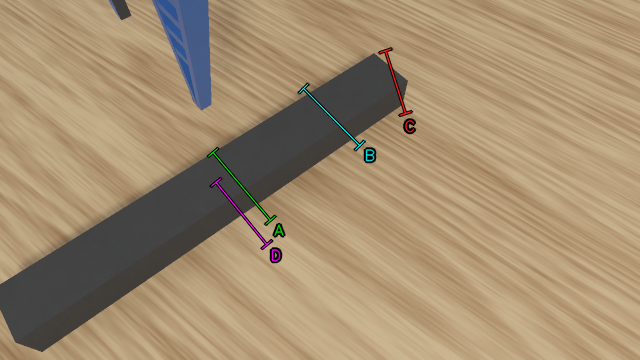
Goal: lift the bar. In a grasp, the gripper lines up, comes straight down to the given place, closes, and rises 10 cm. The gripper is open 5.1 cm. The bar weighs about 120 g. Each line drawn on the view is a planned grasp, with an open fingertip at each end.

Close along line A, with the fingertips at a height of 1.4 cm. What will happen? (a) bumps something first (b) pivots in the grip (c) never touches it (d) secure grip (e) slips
d
